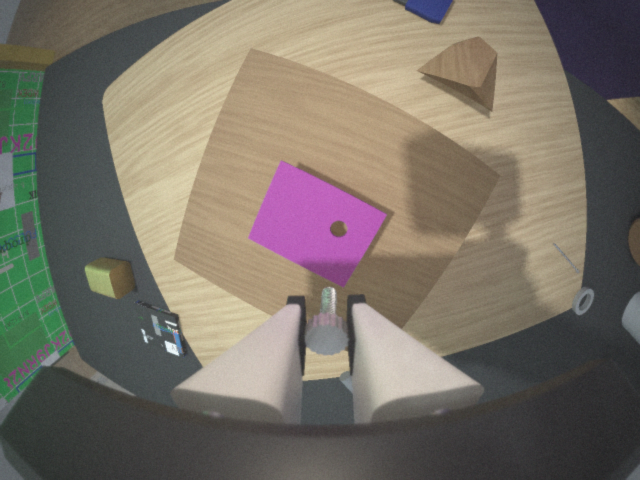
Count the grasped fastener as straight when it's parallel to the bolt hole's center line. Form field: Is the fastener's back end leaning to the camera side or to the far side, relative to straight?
The back end leans 5° to the far side.
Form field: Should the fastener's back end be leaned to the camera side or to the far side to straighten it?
The back end should be leaned 5° to the camera side.
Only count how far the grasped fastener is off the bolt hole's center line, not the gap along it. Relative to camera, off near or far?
Far
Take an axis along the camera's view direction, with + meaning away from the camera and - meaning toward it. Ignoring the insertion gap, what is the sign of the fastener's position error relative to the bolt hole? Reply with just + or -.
+
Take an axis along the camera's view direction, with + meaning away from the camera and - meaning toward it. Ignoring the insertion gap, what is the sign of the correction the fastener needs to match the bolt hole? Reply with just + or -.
-
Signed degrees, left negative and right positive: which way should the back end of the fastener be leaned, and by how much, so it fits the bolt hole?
-5°
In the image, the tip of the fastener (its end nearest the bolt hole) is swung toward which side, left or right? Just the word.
left
